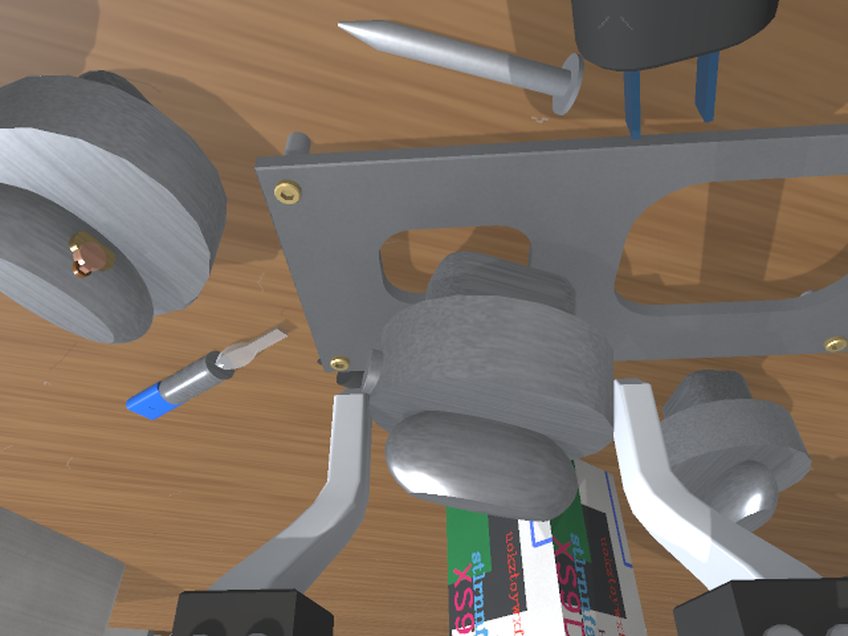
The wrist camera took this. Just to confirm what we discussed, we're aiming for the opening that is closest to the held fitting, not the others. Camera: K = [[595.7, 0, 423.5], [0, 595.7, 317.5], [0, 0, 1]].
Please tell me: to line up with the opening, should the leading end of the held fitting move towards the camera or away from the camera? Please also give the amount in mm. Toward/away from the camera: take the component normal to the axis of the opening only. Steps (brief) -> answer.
Tip at (500, 286), opening at (455, 267)
Gap along the axis ≈ 8.6 mm
Pushed straight in, it lands at (497, 257)
Its miss has a component of 6.3 px towards the camera
Scale that way ≈ 3.09 px/mm
Offset = 6.3 / 3.09 = 2.0 mm
Answer: 2.0 mm away

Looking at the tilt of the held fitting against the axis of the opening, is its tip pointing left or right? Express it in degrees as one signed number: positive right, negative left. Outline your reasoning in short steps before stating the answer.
Tip at (500, 286)
30 mm back along its center line: (487, 418)
If it were straight, that would be at (513, 407)
The difference has a component of 26.4 px left
At about 5.37 px/mm, that's 26.4 / 5.37 = 4.9 mm
Its rear end leans asin(4.9 / 30) = 9° that way, so its tip points right
Answer: 9

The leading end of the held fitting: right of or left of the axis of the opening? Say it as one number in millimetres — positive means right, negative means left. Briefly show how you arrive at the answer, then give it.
Tip at (500, 286), opening at (455, 267)
Gap along the axis ≈ 8.6 mm
Pushed straight in, it lands at (497, 257)
Its miss has a component of 42.4 px right
Scale that way ≈ 4.43 px/mm
Offset = 42.4 / 4.43 = 9.6 mm
Answer: 9.6

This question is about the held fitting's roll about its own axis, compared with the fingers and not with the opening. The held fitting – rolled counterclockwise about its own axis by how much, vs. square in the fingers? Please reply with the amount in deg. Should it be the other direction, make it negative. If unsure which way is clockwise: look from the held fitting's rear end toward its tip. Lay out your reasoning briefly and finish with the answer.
Across its tip, its midline runs from (437, 269) to (561, 302)
Square in the fingers, that would run from (434, 280) to (567, 292)
So it's rolled about 19° clockwise
Answer: -19

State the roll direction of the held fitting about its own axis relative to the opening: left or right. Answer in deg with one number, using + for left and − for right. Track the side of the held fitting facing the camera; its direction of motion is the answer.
-20

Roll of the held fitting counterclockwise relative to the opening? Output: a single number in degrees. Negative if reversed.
-20

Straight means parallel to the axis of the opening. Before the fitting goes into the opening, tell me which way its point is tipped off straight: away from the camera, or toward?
Toward

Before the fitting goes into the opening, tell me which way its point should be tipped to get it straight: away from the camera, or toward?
Away

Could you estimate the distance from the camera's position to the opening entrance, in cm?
13.7 cm

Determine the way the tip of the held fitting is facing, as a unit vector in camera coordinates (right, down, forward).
[0.14, -0.87, 0.47]

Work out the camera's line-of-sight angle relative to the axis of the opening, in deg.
46

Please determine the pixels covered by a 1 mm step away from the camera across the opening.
3.0

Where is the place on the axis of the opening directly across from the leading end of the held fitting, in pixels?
(456, 296)
